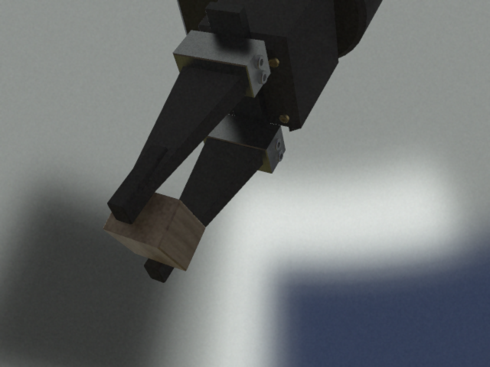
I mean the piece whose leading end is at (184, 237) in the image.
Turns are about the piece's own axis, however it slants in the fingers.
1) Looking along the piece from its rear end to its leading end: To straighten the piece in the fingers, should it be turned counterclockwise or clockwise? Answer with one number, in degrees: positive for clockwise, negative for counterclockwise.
-14
